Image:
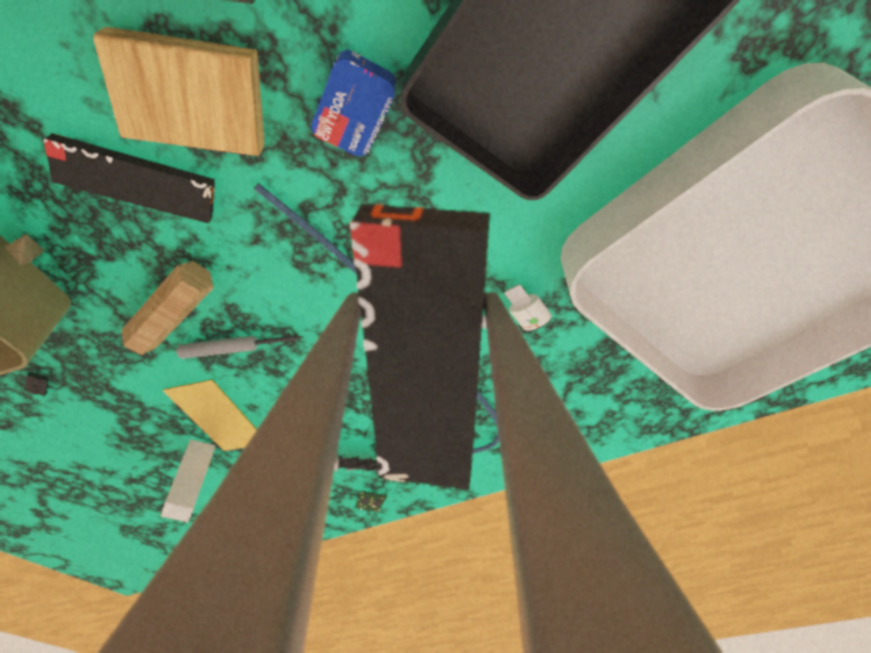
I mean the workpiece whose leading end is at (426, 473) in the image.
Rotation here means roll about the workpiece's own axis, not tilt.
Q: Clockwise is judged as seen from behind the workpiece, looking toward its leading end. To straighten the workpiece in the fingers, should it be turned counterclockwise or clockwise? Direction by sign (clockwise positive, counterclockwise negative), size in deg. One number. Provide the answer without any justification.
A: -8

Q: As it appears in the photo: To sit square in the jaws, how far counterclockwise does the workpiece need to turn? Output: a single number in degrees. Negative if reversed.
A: 8

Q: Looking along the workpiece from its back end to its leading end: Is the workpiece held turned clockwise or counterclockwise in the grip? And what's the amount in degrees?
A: Clockwise, 8 deg
